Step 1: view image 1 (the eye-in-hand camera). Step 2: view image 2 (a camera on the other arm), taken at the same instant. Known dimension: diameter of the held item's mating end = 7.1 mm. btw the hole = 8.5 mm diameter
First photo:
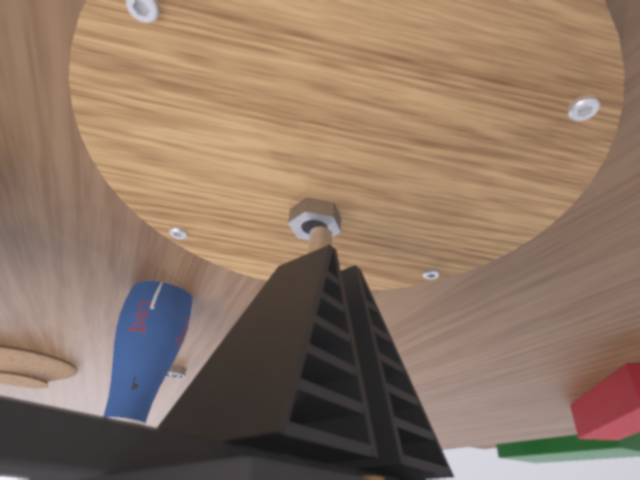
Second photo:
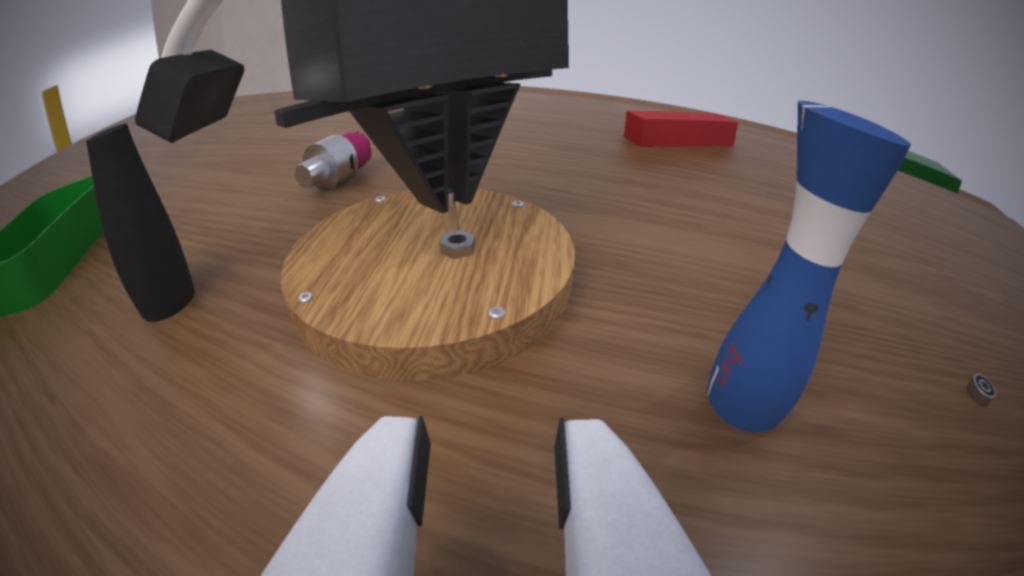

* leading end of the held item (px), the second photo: (452, 229)
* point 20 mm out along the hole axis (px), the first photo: (309, 285)
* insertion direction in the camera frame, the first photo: [0.06, -0.83, 0.55]
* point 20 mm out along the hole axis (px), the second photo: (455, 198)
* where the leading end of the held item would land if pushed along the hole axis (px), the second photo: (452, 236)
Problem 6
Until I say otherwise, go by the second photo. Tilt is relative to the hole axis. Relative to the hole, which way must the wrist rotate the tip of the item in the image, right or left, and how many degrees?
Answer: Left, 6 degrees
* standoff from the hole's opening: 3.8 mm
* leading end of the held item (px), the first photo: (321, 234)
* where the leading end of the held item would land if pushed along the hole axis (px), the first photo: (321, 224)
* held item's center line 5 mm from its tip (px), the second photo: (450, 219)
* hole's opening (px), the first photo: (314, 227)
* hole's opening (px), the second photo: (457, 238)
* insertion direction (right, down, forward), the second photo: [-0.01, 0.81, 0.59]
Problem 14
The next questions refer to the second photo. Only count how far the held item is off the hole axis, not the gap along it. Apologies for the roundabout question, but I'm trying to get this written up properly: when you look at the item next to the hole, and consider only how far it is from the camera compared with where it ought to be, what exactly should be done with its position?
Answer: Move it closer to the camera
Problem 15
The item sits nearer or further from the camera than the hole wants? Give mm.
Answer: Further, 2.3 mm.
